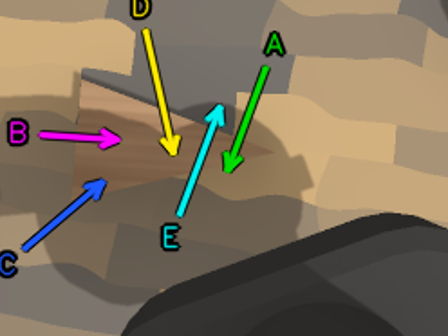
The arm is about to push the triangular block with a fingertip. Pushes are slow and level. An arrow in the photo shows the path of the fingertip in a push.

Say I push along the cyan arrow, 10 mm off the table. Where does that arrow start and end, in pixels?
From (179, 214) to (219, 108)

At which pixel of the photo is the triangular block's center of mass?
(146, 143)

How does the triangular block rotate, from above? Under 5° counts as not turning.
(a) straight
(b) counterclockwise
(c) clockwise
b
